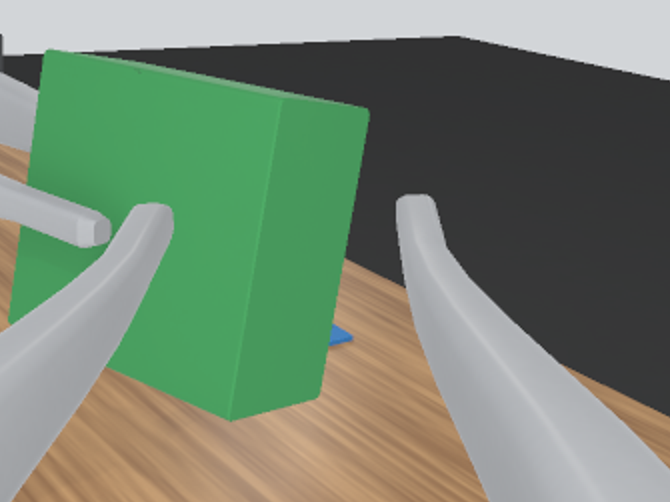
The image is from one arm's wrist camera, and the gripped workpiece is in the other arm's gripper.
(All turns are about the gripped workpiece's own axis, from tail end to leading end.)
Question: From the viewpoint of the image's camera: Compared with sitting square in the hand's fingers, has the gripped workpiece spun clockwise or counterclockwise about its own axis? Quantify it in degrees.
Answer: Clockwise, 11.3 degrees
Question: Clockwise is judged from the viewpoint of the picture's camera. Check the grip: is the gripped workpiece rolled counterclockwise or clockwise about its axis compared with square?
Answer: Clockwise
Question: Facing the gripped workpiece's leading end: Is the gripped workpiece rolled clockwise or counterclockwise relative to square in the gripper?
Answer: Clockwise
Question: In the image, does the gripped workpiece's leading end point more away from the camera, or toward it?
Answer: Toward
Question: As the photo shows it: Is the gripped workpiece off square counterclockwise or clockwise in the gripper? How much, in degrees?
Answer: Clockwise, 11.3 degrees
